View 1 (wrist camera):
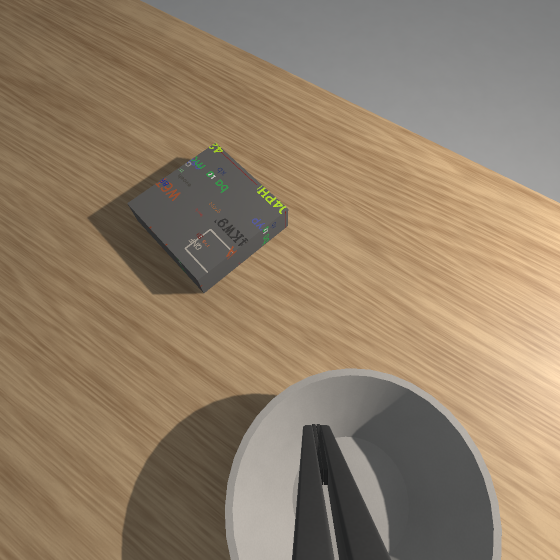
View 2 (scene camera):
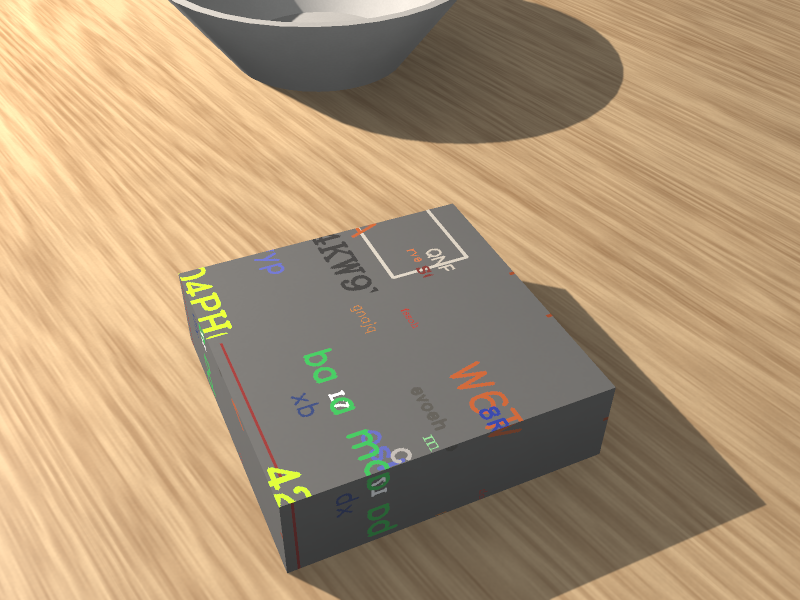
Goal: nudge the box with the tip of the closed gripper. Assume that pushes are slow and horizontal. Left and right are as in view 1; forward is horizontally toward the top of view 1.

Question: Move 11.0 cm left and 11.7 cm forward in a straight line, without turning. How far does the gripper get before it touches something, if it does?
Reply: All the way
